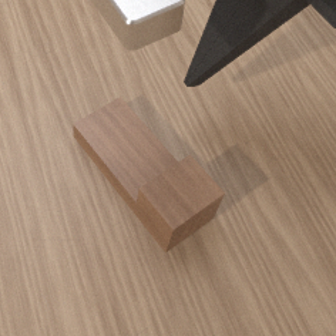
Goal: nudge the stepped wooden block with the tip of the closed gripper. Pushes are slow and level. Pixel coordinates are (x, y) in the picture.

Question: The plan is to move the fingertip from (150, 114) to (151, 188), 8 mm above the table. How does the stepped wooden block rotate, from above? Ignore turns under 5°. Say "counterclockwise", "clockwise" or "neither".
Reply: counterclockwise
